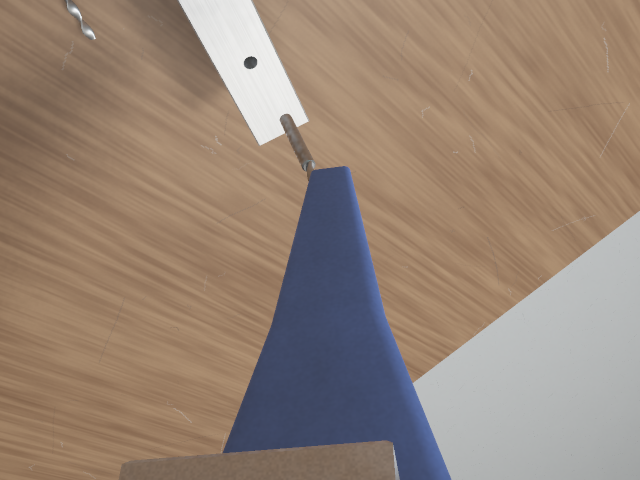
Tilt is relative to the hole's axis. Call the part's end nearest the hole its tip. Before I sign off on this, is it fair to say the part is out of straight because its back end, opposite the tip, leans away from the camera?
No
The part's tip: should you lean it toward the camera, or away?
toward
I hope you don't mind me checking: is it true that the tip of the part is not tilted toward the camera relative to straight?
Yes
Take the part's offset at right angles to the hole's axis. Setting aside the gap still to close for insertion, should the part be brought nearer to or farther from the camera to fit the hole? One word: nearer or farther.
farther
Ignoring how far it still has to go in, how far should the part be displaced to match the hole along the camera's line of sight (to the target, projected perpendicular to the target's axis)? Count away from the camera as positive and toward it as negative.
+1.8 mm
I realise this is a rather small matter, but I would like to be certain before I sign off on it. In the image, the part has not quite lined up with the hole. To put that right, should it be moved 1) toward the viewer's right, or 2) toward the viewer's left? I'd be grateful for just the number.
2
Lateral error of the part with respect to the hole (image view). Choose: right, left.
Right
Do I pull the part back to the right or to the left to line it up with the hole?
left
